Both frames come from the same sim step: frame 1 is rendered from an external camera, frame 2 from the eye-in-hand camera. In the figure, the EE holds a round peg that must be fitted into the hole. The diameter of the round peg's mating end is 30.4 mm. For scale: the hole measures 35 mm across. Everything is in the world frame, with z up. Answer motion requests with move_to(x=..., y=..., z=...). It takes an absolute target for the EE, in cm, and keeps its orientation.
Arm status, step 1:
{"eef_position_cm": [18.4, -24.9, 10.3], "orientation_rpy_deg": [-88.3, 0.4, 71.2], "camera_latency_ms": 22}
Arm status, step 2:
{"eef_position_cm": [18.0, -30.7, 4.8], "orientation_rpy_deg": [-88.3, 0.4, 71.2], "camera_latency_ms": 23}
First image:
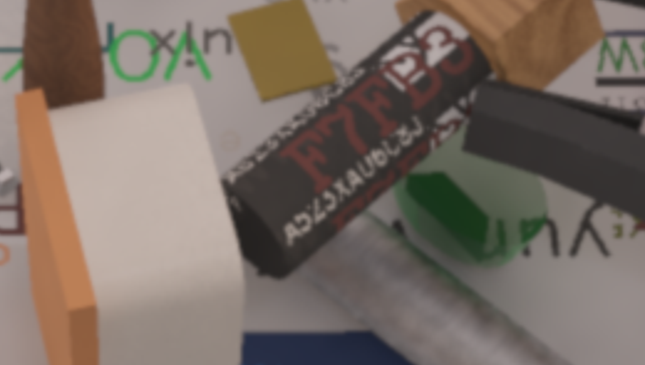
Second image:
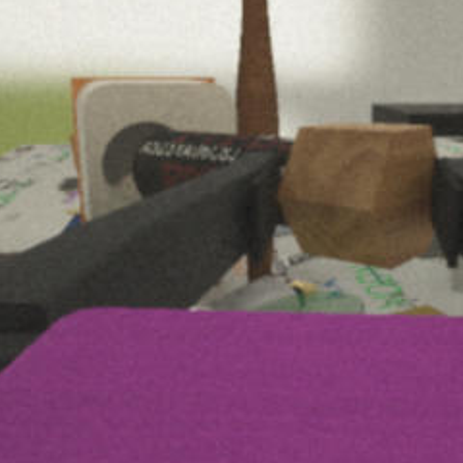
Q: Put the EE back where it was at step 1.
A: move_to(x=18.4, y=-24.9, z=10.3)
